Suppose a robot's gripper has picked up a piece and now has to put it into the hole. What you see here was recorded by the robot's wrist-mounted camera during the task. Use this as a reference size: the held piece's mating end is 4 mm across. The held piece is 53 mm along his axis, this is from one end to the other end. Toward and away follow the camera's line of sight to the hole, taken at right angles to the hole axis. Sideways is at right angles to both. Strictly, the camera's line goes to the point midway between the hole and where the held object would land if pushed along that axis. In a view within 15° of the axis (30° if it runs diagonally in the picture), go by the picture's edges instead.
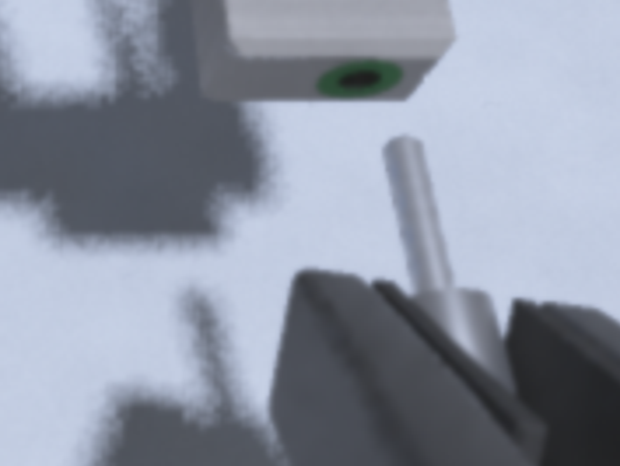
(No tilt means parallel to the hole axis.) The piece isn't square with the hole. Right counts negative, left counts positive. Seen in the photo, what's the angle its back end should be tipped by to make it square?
2°

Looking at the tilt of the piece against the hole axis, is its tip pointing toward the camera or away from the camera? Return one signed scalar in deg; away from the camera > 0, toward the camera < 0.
3

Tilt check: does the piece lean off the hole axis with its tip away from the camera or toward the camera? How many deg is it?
3° away
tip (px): (401, 142)
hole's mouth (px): (359, 79)
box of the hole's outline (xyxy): [337, 69, 382, 89]
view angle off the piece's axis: 64°
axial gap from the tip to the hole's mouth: 7.4 mm
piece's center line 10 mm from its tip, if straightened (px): (417, 234)
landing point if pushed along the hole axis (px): (389, 77)
